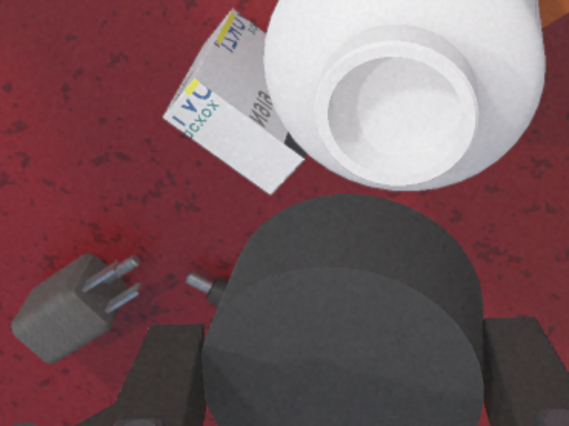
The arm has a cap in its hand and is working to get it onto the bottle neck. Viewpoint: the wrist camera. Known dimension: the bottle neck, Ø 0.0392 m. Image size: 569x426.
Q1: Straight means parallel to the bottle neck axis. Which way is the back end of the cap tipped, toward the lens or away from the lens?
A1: Toward the lens
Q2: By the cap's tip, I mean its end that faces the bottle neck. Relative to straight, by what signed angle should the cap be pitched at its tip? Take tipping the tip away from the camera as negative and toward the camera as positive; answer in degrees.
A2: +5.4°
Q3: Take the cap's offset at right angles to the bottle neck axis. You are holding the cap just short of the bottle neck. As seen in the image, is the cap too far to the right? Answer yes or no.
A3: No
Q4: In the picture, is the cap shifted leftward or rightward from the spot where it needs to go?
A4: It's shifted leftward.
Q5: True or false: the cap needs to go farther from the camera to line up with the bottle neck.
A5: True
